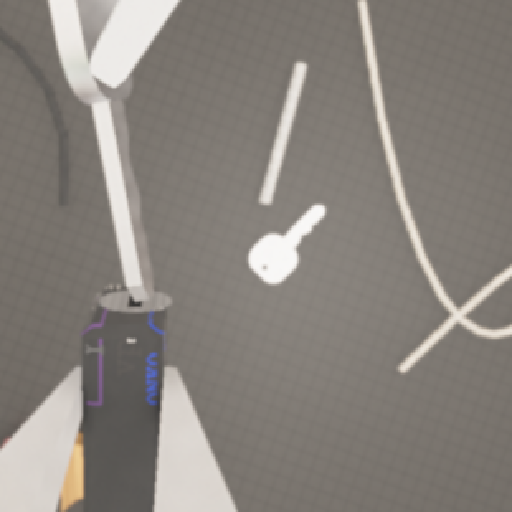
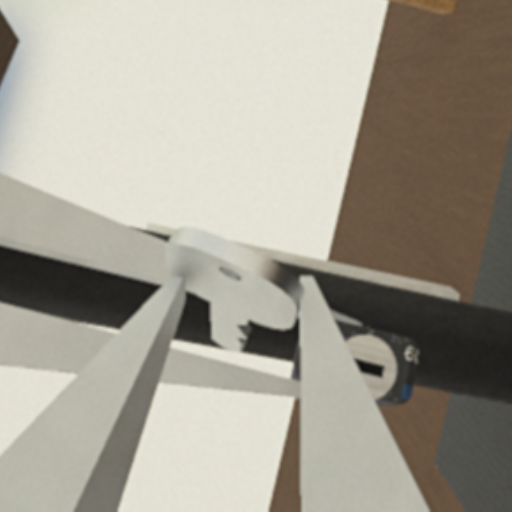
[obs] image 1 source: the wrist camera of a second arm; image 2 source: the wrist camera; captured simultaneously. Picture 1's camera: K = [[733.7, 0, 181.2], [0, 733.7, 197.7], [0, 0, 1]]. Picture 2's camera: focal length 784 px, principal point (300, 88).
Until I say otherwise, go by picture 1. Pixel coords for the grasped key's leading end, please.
(144, 298)
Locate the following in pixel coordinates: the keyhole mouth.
(135, 300)
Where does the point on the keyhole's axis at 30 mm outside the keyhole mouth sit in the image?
(135, 141)
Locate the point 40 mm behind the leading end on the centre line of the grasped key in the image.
(93, 22)
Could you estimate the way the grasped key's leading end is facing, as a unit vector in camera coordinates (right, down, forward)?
[0.17, 0.98, 0.14]
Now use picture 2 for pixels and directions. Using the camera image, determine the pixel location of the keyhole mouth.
(365, 367)
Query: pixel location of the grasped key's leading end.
(230, 345)
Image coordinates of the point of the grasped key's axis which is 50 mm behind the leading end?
(234, 259)
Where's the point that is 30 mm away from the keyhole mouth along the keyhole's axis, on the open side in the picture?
(382, 357)
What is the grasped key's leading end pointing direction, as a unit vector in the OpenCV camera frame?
[-0.09, 0.54, 0.84]
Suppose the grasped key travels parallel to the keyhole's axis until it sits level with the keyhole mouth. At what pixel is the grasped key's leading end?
(232, 348)
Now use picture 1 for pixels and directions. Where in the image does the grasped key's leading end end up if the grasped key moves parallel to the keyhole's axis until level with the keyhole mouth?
(144, 359)
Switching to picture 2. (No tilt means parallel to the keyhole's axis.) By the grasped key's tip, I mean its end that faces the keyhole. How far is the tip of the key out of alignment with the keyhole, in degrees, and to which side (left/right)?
3 degrees, left
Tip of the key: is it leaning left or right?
Left.
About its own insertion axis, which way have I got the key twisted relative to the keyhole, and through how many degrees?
Clockwise, through 10 degrees.
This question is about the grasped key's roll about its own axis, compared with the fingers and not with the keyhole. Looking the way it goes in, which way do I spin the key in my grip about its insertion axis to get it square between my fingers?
Counterclockwise
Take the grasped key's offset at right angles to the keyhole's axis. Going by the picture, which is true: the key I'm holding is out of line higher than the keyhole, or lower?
higher
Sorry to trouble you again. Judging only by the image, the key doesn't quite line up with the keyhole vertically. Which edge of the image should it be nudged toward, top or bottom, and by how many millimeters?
Bottom, 4 mm
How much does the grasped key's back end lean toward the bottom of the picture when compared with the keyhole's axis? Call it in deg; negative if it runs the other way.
-10
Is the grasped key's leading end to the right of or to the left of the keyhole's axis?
Left
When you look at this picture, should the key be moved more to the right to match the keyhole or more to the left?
right
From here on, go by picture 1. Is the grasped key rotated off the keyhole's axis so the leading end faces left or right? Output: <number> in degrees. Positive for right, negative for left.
10
